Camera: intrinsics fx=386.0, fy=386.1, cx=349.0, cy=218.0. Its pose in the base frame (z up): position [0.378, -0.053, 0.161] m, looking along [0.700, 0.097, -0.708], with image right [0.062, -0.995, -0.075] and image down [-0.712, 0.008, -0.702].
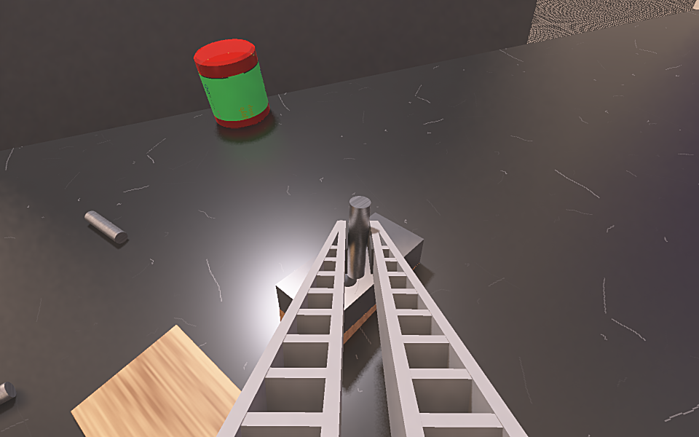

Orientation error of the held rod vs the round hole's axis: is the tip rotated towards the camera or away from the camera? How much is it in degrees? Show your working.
If it were straight, the held rod would be seen about 43° from end-on
It's seen about 44° from end-on
Its back end leans 44 - 43 = 1° away from the camera, so its tip points towards the camera
=> towards, 1°

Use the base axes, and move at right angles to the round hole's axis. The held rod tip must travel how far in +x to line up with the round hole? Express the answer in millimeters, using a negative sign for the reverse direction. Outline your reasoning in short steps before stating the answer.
Move right ≈ -3.2 mm, along [0.04, -1.00, -0.09]
Move away from the camera ≈ 8.5 mm, along [0.99, 0.05, -0.10]
x: -3.2 × 0.04 + 8.5 × 0.99 = 8.3 mm
=> 8.3

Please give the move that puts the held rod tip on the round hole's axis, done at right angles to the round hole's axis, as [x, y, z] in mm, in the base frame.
[8.3, 3.6, -0.6]

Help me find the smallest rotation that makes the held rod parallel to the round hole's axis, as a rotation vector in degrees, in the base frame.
[-1, -2, 0]

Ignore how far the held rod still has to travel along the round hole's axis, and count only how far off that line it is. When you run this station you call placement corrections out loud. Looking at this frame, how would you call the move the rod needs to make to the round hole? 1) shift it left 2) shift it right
1

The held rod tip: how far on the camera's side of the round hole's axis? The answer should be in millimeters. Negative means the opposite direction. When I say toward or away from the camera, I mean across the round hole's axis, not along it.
8.5
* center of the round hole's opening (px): [347, 279]
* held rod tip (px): [355, 272]
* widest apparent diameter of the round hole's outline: 18 px
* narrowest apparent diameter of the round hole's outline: 14 px
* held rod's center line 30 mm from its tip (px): [359, 212]
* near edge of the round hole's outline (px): [347, 286]
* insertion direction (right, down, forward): [-0.01, 0.77, 0.64]

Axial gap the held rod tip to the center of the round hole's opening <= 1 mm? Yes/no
no
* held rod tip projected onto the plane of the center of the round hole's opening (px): [354, 295]
